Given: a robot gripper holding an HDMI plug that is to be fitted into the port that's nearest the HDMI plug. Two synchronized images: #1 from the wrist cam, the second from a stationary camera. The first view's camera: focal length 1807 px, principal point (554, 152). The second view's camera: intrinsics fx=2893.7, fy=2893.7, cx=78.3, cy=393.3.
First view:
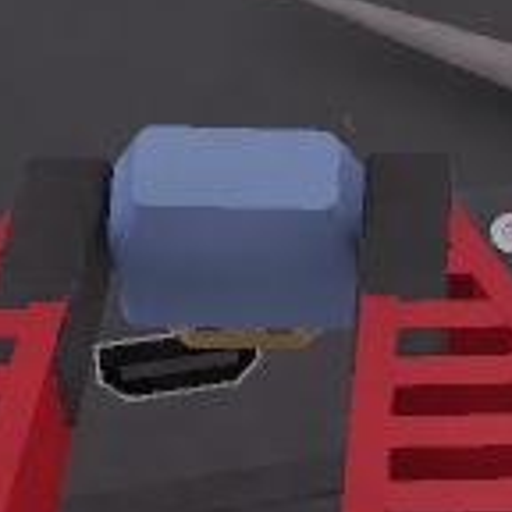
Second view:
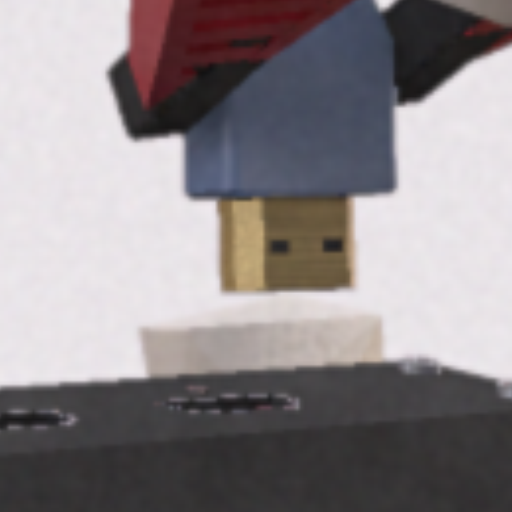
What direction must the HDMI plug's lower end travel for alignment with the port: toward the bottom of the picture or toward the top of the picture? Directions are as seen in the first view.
Down

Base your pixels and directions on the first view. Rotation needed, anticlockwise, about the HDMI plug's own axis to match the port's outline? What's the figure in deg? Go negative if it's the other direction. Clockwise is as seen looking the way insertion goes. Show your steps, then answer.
Across its tip, its midline runs from (167, 325) to (323, 327)
Matched to the port, that would run from (168, 337) to (322, 315)
So it's rolled about 10° clockwise
=> 10

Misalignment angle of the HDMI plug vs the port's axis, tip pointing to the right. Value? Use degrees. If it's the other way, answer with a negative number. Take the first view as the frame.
2

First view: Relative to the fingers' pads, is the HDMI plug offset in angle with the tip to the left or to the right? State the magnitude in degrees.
6 degrees left

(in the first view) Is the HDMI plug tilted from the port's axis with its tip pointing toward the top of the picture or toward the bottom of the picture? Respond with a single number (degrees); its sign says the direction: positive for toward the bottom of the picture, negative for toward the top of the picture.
11

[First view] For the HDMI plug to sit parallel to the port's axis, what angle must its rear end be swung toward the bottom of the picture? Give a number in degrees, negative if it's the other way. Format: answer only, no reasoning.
11

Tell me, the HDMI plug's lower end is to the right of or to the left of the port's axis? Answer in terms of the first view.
Right

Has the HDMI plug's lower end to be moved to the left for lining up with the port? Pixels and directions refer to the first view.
Yes
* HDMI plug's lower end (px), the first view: (246, 326)
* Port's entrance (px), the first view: (179, 362)
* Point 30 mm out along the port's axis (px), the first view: (164, 281)
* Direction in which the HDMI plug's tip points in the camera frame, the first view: [-0.12, 0.50, 0.86]
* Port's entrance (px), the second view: (235, 404)
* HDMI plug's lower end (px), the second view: (294, 291)
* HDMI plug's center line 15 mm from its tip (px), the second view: (289, 134)
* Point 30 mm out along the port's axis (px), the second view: (265, 87)
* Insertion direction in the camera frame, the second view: [-0.08, 0.98, 0.18]
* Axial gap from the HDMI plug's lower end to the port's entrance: 10.6 mm
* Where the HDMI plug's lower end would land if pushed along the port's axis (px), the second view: (283, 400)
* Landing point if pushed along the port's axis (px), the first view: (246, 352)

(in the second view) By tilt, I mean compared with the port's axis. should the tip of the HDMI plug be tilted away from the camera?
yes
